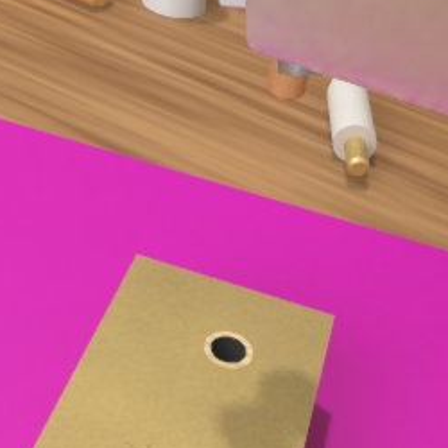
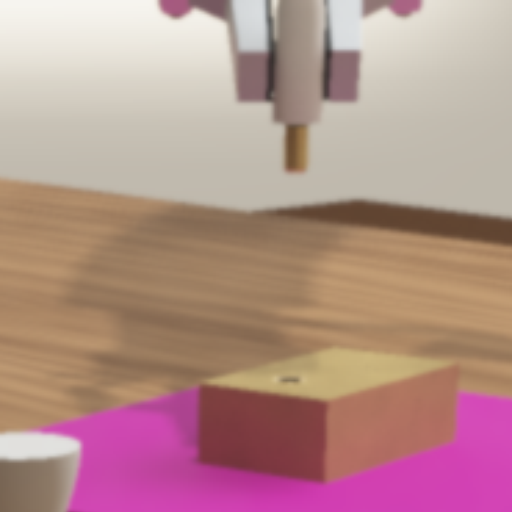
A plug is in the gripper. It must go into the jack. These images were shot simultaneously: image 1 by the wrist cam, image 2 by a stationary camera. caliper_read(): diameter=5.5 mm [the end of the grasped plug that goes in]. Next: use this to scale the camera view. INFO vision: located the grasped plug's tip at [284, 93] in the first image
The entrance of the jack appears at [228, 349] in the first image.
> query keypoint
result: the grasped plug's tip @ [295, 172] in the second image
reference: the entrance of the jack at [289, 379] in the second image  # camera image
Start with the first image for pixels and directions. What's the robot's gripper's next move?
It's lined up and straight, so push it straight in.
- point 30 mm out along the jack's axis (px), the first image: [263, 193]
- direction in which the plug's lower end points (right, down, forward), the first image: [-0.16, 0.91, 0.38]
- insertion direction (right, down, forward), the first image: [-0.17, 0.91, 0.38]
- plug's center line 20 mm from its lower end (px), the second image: [298, 80]
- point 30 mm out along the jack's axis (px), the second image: [293, 248]
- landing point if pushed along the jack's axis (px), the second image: [289, 379]
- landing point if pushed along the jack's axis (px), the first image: [228, 349]
